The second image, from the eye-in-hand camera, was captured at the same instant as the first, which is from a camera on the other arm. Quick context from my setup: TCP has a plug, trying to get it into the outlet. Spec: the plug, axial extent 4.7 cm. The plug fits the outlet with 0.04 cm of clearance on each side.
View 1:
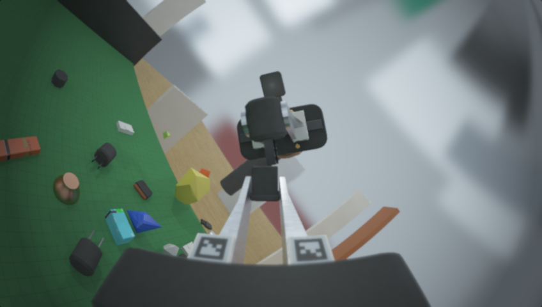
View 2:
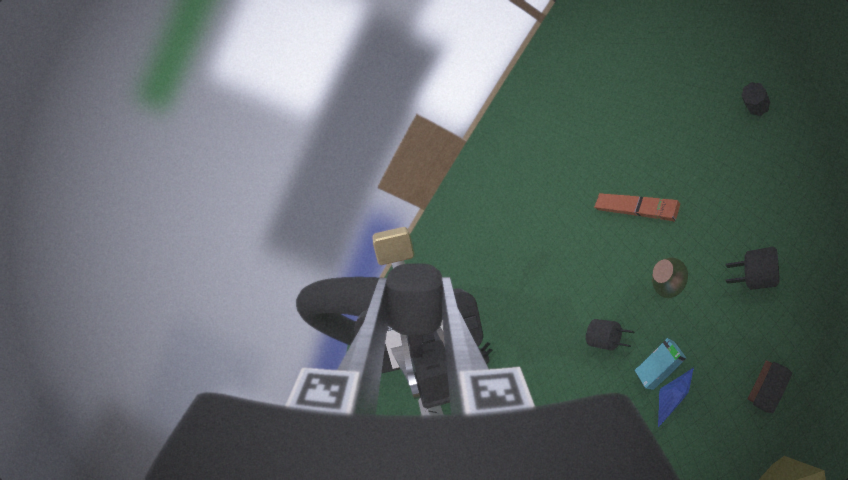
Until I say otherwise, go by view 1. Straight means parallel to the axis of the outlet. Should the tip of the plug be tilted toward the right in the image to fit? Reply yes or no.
no
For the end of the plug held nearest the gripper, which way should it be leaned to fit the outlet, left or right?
right
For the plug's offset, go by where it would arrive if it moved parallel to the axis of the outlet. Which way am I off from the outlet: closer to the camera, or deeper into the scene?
Closer to the camera.
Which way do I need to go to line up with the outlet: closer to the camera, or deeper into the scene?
Deeper into the scene.
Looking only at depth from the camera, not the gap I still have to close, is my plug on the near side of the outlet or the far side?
It's on the near side.
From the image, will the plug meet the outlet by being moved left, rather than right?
Yes
